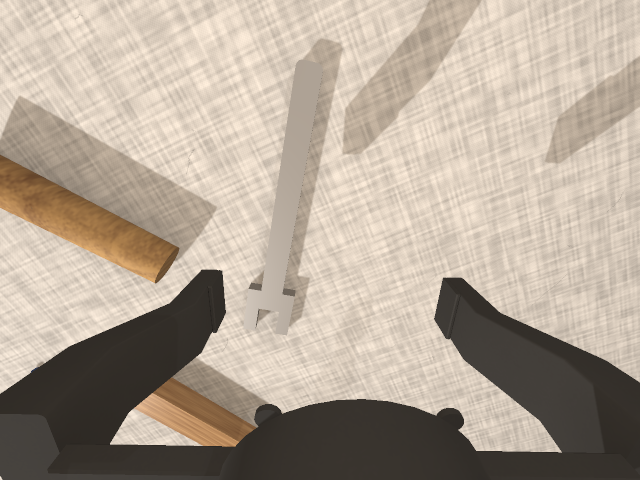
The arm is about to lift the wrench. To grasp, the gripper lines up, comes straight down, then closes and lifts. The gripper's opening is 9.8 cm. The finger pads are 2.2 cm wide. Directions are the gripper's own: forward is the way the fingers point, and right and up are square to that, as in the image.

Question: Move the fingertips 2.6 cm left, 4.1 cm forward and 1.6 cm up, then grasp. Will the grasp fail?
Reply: Yes

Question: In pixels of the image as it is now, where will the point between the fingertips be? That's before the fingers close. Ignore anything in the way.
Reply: [284, 230]

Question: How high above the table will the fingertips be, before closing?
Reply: 1.2 cm
